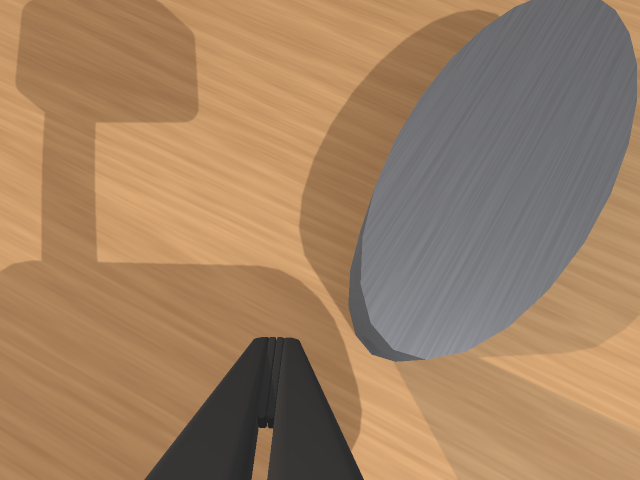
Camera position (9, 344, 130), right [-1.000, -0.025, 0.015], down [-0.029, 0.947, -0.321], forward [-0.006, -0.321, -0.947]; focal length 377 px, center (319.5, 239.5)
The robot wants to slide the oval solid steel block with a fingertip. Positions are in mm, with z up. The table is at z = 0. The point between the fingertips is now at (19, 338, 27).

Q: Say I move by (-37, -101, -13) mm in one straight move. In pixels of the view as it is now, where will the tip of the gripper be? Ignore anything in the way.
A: (393, 76)

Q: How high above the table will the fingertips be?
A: 14 mm

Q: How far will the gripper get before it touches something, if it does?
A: About 27 mm

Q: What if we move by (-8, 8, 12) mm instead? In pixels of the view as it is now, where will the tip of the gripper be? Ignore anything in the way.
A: (303, 374)

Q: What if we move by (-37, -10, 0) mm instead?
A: (414, 306)
